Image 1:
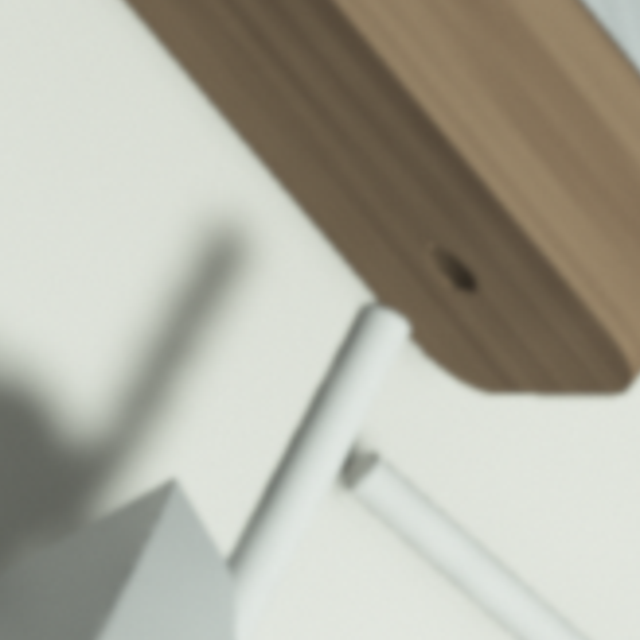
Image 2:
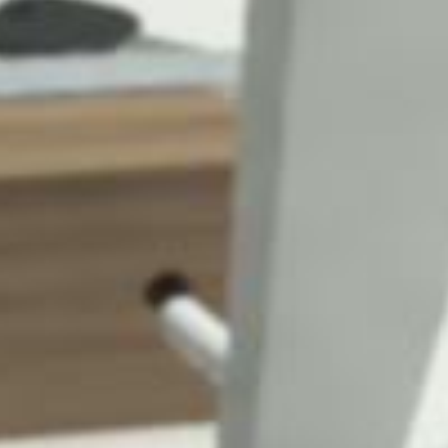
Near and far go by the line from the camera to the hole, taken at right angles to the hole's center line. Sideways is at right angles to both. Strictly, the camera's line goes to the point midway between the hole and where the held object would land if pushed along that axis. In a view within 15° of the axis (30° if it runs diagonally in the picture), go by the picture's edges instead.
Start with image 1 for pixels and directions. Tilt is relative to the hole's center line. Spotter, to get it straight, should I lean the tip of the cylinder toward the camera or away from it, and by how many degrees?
Away from the camera, 6°
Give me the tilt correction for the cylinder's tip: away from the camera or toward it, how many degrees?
Away from the camera, 6°
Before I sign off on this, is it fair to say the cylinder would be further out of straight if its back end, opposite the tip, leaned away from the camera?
Yes
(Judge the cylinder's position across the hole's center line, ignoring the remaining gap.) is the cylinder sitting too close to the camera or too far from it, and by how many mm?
too close to the camera, 2 mm
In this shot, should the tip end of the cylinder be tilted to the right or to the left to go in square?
It should be tilted to the right.
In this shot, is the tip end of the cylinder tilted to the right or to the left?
It's tilted to the left.
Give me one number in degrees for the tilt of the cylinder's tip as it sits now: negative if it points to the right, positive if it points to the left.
+14°
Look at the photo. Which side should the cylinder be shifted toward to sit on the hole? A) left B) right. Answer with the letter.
B
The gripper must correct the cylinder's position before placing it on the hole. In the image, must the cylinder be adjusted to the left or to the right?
To the right
